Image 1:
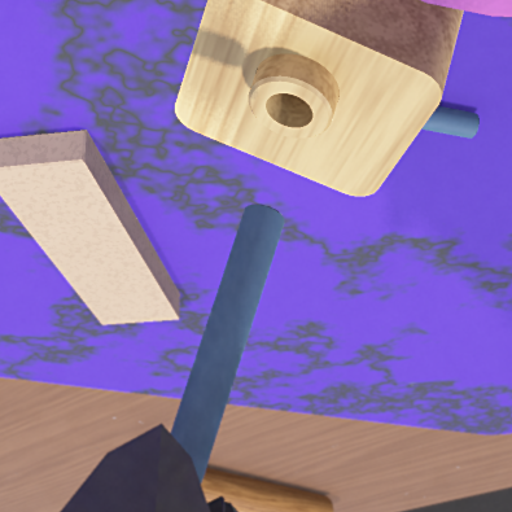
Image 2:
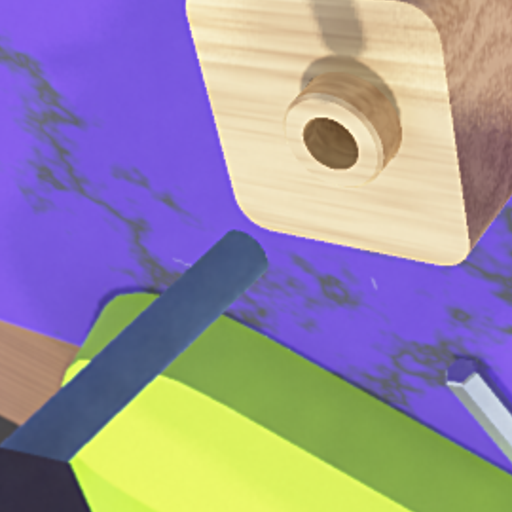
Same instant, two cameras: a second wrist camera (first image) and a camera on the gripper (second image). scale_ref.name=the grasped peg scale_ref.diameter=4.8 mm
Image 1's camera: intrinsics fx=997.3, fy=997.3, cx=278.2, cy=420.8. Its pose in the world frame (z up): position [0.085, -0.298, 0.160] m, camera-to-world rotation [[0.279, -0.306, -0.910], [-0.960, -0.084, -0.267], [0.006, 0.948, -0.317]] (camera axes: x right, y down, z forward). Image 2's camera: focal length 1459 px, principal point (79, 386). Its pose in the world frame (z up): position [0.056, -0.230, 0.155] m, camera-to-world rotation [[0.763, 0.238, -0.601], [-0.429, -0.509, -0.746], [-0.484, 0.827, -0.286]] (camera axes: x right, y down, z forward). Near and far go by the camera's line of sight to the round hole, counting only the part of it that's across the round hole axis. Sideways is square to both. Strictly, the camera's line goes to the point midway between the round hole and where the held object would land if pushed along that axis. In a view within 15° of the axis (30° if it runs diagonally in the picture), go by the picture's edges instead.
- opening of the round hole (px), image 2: (330, 143)
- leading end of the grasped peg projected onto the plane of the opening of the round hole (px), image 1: (297, 114)
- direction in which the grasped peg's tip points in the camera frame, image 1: [0.28, -0.92, 0.26]
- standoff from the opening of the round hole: 14.6 mm
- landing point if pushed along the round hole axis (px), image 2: (331, 153)
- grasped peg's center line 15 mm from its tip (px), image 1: (226, 332)
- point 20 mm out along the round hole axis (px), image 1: (243, 249)
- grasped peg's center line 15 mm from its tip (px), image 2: (135, 357)
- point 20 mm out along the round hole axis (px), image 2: (212, 279)
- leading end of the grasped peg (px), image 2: (247, 250)
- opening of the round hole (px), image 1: (289, 110)
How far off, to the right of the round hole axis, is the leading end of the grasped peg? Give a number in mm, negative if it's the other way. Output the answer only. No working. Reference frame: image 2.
0.7
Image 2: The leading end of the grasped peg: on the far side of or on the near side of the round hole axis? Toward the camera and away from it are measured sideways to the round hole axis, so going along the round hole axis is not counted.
far side
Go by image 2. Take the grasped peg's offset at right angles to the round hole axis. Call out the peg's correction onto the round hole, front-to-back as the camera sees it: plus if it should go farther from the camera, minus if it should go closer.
-0.8 mm
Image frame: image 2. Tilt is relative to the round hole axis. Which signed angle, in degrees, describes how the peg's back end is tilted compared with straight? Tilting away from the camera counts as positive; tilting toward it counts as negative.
+5°
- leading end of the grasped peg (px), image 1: (265, 214)
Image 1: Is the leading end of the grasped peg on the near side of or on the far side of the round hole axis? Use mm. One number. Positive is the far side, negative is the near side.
0.2
